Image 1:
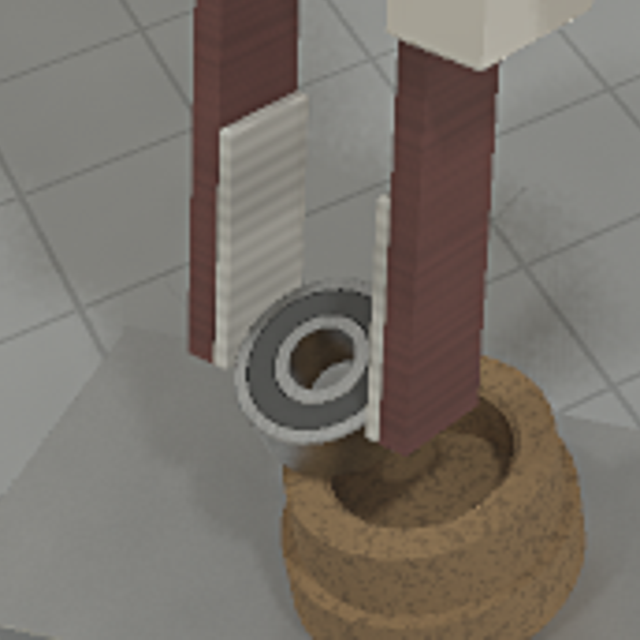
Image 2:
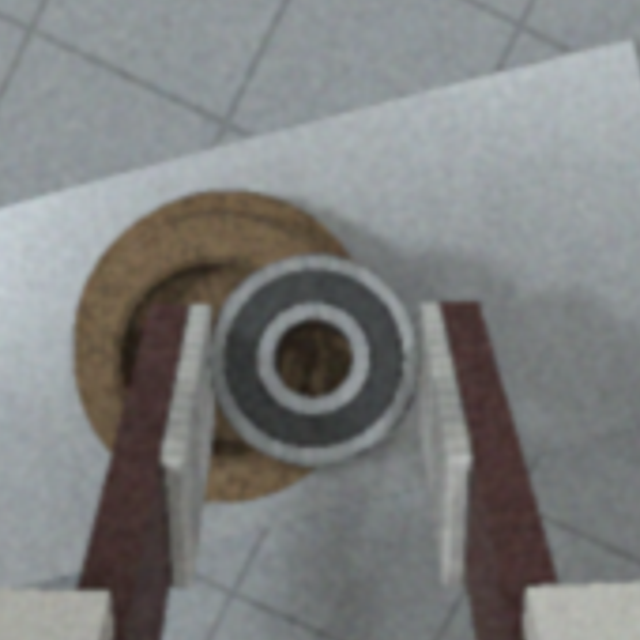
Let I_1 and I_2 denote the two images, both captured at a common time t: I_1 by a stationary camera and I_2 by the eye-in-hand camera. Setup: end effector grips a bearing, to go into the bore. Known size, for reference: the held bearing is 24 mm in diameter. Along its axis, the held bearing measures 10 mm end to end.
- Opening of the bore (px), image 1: (420, 450)
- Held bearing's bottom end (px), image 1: (343, 392)
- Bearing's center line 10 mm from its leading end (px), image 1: (322, 358)
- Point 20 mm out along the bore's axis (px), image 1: (401, 344)
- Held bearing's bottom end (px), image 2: (318, 367)
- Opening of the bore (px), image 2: (218, 362)
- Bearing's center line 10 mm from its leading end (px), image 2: (313, 358)
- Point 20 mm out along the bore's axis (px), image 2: (205, 397)
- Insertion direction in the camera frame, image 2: [0.00, -0.14, 0.99]
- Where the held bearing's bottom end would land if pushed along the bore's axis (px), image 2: (318, 360)
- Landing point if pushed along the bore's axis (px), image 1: (348, 418)
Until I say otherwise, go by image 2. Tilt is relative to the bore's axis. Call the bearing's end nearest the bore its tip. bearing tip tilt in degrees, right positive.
4
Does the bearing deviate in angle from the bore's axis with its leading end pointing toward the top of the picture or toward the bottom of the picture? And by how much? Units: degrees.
Down, 17°
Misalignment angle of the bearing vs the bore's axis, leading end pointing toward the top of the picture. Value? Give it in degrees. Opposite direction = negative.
-17
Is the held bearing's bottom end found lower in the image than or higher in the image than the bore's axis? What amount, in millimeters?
0 mm
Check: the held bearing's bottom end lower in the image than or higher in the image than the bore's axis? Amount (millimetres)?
0 mm
